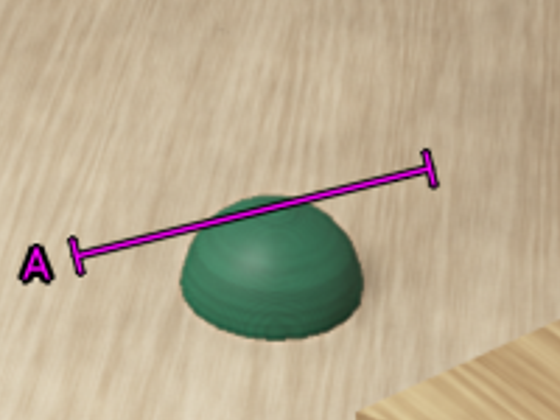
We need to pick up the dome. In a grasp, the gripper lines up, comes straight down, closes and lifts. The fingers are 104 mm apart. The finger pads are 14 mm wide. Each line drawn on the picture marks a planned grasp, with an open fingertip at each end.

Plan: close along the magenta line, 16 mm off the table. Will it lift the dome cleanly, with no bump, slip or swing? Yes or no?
No
